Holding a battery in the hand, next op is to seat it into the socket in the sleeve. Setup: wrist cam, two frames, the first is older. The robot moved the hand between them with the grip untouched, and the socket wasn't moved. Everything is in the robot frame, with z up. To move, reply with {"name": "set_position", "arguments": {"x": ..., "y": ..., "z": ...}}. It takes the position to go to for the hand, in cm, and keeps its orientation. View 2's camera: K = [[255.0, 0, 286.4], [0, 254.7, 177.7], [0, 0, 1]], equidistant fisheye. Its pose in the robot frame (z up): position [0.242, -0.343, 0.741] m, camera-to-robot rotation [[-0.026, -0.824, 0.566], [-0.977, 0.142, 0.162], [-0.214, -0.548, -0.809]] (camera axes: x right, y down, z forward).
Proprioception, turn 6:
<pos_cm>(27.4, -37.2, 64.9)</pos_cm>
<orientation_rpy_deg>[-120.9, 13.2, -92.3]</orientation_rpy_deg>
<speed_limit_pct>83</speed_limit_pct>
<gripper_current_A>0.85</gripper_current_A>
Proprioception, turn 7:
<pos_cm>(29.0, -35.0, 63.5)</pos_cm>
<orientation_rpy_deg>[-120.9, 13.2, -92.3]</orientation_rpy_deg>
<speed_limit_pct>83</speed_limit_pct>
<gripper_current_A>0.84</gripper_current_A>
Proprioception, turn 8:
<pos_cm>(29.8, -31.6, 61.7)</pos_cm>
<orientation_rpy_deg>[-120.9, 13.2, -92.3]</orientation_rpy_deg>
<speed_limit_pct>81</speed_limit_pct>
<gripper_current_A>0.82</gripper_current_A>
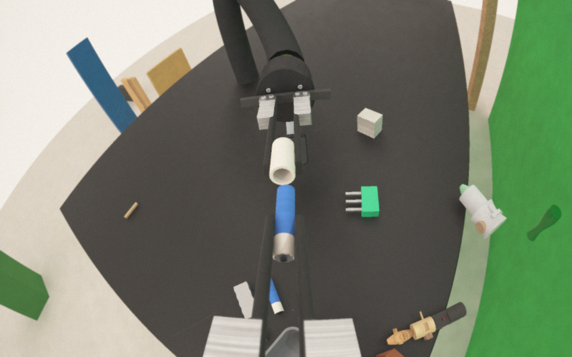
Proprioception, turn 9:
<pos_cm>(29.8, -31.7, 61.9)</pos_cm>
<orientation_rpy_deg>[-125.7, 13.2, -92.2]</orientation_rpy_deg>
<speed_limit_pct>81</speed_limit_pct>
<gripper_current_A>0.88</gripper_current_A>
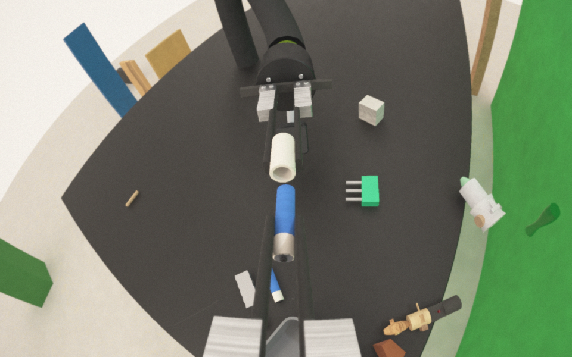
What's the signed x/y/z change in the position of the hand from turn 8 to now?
(0.0, -0.1, 0.2)
